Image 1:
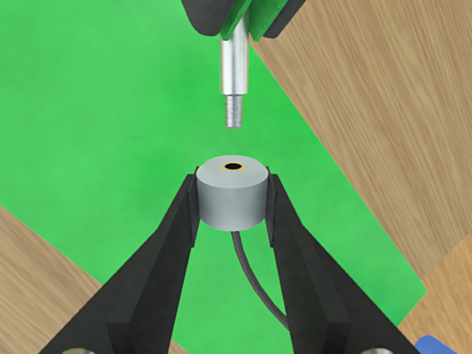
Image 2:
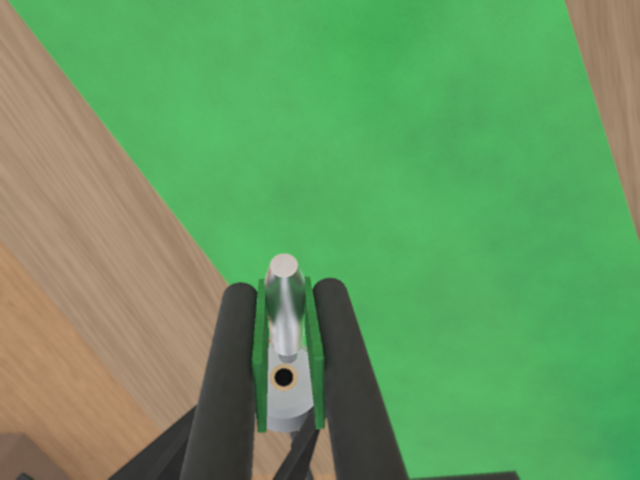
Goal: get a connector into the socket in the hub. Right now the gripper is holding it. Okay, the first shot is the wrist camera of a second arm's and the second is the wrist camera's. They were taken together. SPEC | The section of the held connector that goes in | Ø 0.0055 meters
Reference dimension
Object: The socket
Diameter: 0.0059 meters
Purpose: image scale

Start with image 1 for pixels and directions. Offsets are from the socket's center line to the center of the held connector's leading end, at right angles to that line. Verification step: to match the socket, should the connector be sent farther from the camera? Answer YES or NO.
NO
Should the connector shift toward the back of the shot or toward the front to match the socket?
Toward the front
